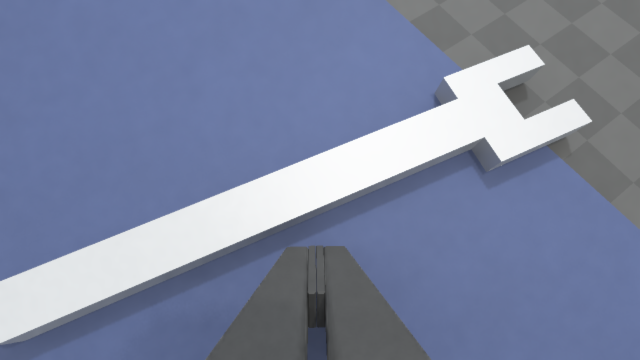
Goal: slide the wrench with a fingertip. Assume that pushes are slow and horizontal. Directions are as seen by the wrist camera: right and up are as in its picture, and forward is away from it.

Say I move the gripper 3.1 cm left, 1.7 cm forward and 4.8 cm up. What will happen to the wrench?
It slides, and turns clockwise by about 25° (seen from above).
